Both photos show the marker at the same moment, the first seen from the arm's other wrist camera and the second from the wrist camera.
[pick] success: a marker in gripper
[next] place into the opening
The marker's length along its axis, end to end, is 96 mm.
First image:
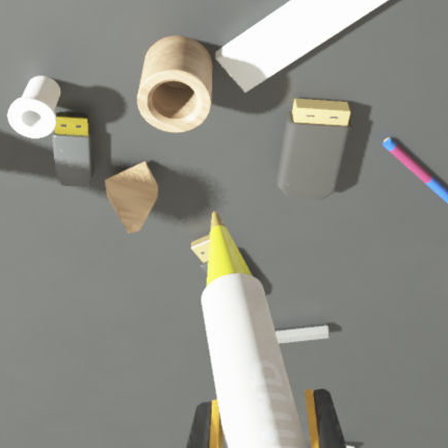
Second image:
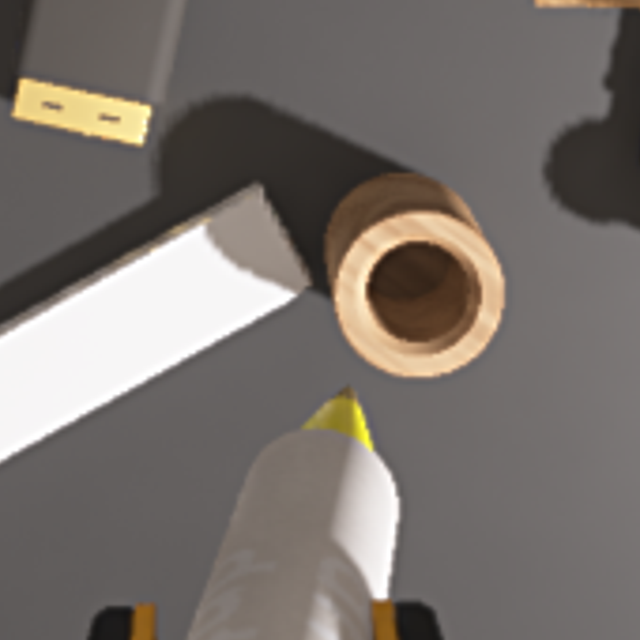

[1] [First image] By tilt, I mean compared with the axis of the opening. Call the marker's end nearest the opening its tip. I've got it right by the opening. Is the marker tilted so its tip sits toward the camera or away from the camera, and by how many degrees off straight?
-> Tip away from the camera, 2°

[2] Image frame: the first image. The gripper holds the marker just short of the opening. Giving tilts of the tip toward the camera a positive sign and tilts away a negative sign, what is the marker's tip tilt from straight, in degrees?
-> -2°

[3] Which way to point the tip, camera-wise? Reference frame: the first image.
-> Toward the camera.

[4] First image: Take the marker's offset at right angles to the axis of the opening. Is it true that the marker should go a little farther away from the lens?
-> No

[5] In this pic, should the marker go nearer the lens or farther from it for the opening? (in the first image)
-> Nearer

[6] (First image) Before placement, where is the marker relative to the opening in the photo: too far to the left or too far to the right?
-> It's too far to the right.

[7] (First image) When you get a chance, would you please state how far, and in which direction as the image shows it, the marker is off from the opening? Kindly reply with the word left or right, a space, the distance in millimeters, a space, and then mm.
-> right 15.9 mm

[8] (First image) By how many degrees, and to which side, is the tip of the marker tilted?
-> 9° to the left

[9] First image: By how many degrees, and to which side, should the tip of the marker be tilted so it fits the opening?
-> 9° to the right

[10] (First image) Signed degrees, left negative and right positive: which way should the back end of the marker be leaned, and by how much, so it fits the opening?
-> -9°
